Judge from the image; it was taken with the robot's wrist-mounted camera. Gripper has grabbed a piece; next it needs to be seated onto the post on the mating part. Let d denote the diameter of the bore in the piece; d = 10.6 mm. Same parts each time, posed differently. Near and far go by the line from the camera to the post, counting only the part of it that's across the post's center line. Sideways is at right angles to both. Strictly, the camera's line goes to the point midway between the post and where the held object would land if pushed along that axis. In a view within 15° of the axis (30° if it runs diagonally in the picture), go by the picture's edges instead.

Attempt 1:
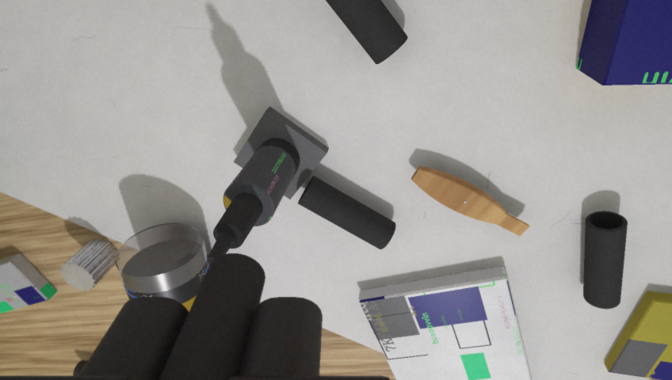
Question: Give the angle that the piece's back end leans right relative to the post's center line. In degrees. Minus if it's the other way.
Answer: +7
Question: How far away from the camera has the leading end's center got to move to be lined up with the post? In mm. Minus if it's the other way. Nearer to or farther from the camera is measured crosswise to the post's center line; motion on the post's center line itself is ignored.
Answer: +10.3
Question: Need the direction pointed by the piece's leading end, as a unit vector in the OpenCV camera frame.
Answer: [0.00, -0.49, 0.87]

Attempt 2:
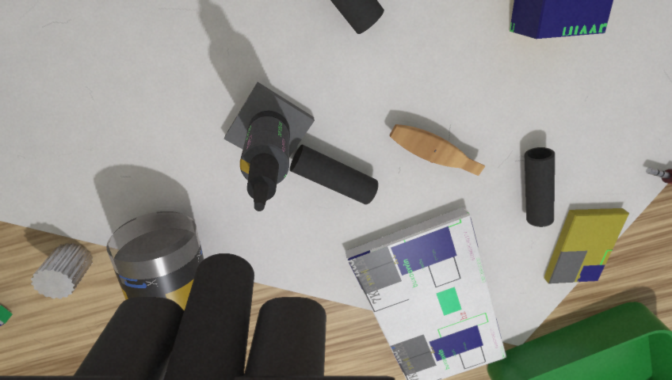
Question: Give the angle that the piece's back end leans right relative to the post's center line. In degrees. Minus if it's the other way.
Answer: 0
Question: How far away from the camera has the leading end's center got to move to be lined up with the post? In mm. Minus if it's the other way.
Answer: -3.1
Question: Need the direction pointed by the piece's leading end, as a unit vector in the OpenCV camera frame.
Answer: [-0.12, -0.48, 0.87]

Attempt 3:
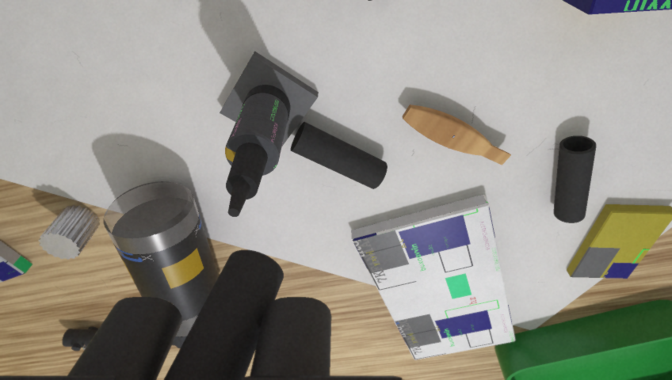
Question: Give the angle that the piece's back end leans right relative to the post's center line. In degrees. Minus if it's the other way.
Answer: -11
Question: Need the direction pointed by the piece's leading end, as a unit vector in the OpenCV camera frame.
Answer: [0.22, -0.66, 0.71]

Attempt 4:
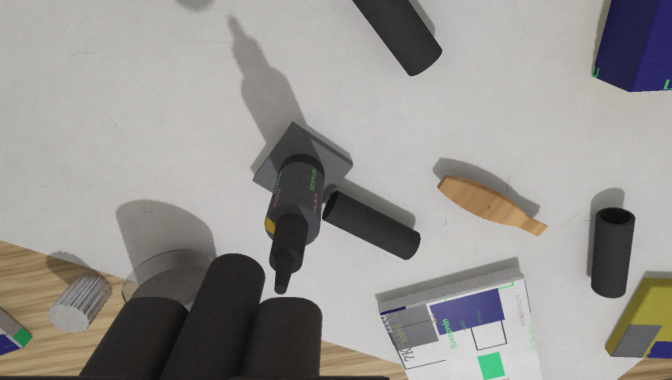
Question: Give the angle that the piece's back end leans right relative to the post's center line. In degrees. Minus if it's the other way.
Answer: 0
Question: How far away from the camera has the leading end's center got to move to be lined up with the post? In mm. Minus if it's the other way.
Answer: +4.1
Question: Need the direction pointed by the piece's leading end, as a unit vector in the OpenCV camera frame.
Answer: [0.00, -0.49, 0.87]

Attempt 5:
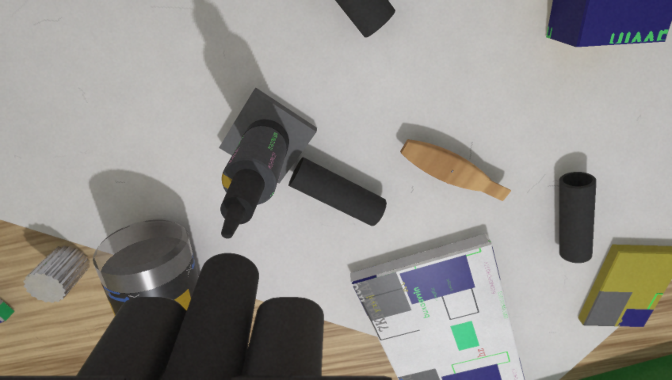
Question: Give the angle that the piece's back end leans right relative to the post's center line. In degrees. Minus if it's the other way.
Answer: +4
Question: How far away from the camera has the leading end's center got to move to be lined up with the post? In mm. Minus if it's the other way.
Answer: -1.5
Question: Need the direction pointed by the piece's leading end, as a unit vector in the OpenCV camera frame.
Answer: [-0.07, -0.49, 0.87]

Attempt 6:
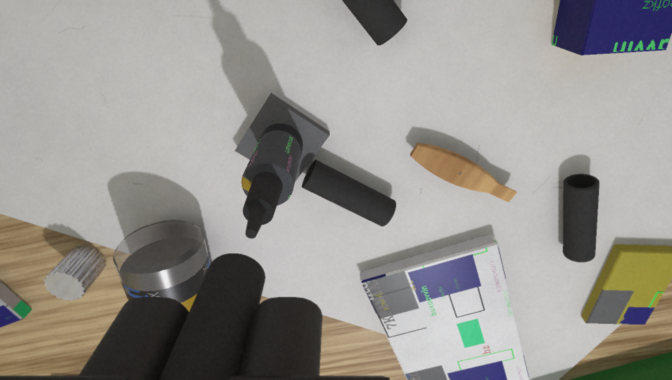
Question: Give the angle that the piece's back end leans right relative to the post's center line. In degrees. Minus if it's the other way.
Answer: 0
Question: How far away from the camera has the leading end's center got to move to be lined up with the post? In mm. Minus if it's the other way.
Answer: 0.0
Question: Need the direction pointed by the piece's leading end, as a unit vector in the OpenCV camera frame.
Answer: [0.00, -0.49, 0.87]

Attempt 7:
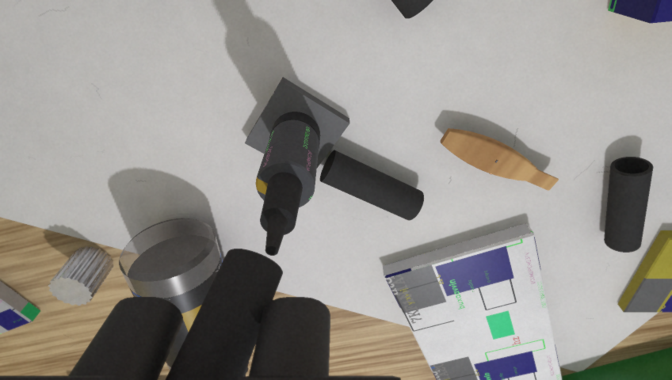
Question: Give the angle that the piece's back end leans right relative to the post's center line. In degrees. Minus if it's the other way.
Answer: -10
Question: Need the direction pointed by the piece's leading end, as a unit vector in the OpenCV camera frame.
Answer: [0.27, -0.79, 0.54]

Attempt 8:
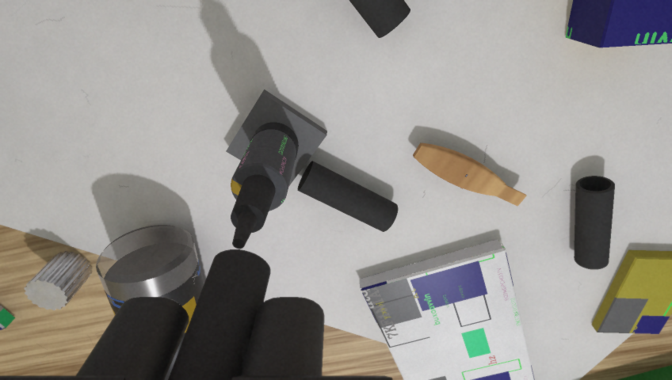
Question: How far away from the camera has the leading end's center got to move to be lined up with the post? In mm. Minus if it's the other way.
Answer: -0.2
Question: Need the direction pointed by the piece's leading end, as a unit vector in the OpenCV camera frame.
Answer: [0.07, -0.69, 0.72]
